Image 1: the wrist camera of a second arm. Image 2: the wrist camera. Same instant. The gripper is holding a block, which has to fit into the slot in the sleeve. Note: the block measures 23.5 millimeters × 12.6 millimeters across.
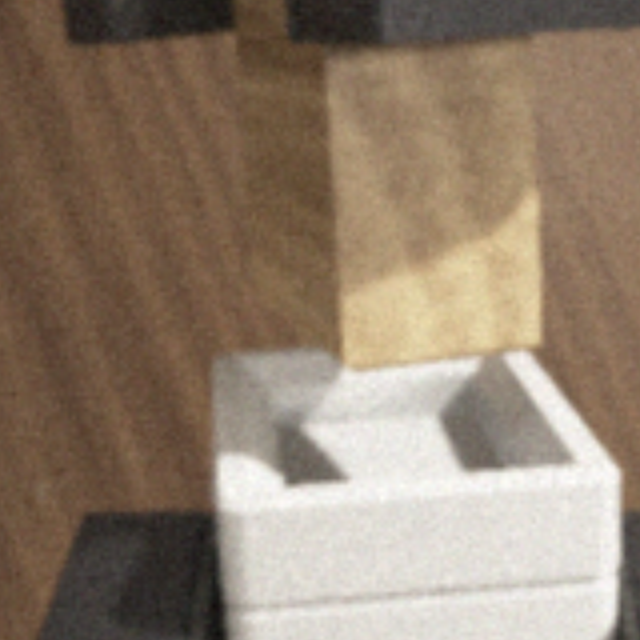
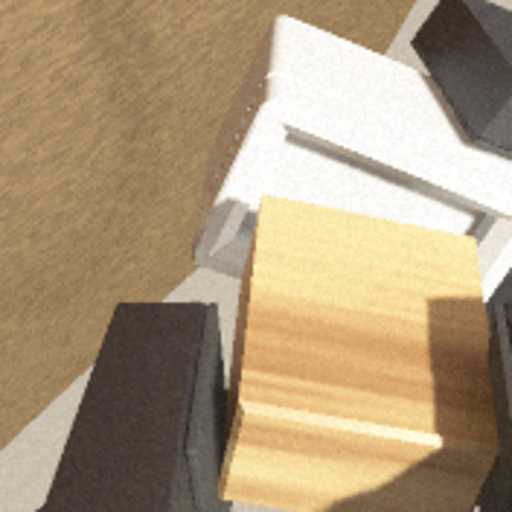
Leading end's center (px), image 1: (386, 326)
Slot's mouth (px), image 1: (389, 404)
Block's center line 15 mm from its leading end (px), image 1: (374, 106)
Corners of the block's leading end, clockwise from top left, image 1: (267, 305), (413, 287), (527, 351), (353, 374)
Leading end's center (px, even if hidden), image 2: (355, 258)
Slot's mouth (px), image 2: (365, 237)
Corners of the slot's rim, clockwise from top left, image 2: (286, 141), (499, 227), (435, 323), (232, 248)
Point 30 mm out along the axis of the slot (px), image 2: (372, 420)
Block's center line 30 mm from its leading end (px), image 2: (356, 454)
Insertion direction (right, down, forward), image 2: [-0.01, -0.69, 0.72]
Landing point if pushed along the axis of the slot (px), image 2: (355, 231)
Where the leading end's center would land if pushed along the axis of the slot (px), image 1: (389, 398)

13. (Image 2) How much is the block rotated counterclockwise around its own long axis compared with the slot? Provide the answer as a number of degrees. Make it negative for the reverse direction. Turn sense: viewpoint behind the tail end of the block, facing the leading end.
12

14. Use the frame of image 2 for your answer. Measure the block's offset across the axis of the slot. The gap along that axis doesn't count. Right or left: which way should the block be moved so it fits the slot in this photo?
right

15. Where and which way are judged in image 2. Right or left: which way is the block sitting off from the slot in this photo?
left

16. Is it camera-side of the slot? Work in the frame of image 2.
Yes.

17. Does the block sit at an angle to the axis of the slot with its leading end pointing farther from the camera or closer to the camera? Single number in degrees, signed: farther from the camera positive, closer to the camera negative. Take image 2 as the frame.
0

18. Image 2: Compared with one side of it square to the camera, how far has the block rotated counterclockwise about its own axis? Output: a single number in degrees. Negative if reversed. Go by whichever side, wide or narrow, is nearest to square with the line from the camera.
-14

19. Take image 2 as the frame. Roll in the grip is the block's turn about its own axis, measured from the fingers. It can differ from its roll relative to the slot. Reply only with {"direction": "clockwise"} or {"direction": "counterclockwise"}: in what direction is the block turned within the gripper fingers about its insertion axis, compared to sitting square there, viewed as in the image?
{"direction": "clockwise"}

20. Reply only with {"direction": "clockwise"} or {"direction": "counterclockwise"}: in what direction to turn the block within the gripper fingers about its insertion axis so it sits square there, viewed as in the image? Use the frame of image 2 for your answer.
{"direction": "counterclockwise"}
